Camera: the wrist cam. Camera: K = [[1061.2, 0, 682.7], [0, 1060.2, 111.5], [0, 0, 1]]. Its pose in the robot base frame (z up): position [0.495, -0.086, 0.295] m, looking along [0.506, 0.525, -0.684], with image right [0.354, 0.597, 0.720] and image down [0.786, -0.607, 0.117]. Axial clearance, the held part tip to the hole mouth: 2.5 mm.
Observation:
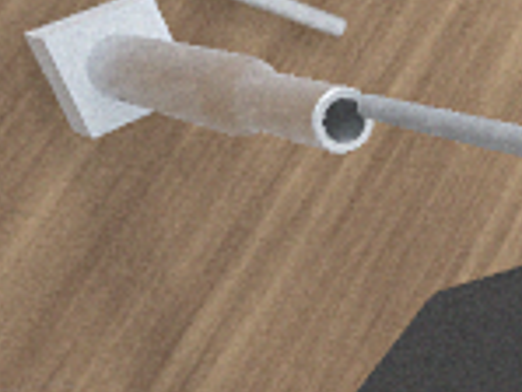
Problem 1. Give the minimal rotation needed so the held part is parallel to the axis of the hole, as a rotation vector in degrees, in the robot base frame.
[-3, 2, 0]

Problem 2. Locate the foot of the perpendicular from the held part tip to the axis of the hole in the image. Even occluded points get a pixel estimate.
(352, 122)

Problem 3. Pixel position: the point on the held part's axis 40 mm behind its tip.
(492, 134)

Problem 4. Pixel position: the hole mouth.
(344, 120)

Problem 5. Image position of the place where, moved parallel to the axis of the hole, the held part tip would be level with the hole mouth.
(361, 104)

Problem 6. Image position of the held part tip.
(368, 106)

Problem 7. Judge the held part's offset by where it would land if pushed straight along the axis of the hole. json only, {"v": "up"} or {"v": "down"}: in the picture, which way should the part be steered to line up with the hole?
{"v": "down"}

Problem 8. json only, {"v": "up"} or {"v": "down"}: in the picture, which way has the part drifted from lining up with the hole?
{"v": "up"}

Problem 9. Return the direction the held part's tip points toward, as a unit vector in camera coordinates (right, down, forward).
[-0.68, -0.11, 0.73]

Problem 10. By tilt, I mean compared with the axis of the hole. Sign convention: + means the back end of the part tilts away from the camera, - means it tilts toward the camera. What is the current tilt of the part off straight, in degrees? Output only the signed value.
-3.5

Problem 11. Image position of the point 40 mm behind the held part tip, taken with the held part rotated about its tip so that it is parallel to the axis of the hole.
(505, 136)

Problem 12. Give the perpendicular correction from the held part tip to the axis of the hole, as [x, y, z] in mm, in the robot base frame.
[0.4, -4.1, 0.0]

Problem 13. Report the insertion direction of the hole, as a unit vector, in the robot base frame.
[0.00, 0.00, -1.00]

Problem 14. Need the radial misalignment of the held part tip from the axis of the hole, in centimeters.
0.4 cm
